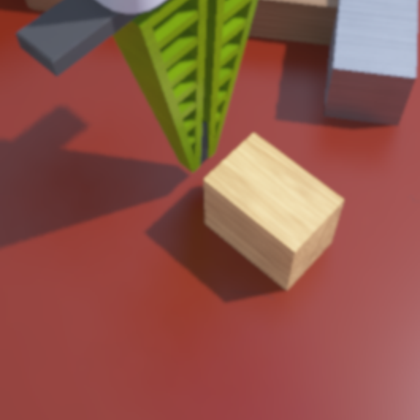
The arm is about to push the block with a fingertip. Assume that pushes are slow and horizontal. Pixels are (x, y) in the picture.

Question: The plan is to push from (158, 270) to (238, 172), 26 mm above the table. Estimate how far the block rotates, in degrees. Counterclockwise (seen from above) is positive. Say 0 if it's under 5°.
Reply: -41
